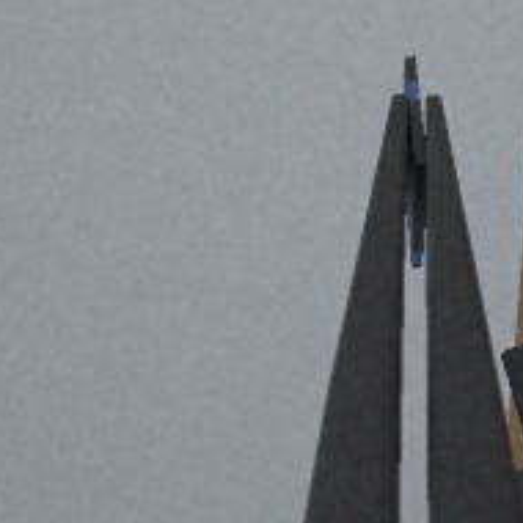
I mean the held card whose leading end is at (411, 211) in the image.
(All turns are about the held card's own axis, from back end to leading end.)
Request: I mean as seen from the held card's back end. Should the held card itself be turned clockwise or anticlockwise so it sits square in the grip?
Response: Clockwise

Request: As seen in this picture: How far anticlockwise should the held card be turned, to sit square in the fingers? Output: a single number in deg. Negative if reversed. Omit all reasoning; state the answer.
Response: -5.1
